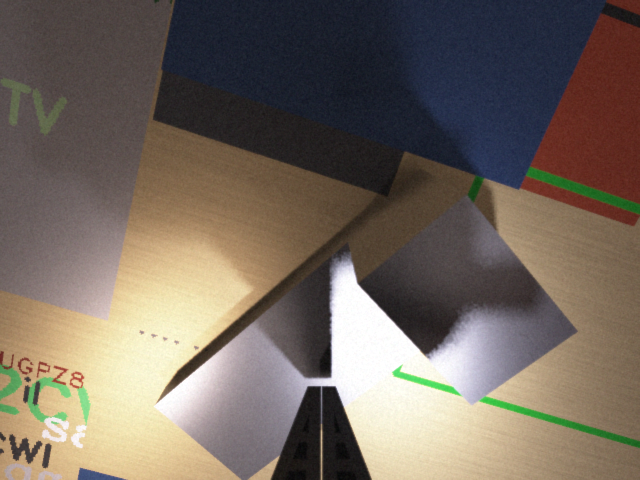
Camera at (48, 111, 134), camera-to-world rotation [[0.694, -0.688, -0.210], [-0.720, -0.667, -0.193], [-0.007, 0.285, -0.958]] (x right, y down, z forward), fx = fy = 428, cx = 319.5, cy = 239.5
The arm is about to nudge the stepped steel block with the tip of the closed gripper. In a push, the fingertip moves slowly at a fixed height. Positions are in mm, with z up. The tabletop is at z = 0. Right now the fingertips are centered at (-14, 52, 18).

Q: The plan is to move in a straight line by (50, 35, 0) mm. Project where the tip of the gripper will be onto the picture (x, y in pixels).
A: (355, 208)

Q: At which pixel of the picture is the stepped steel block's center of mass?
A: (372, 315)

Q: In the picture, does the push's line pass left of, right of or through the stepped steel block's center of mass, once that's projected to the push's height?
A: Left of it

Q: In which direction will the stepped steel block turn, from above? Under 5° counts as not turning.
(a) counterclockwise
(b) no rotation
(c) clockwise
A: c

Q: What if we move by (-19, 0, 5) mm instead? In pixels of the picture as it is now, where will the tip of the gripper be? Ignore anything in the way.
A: (279, 441)
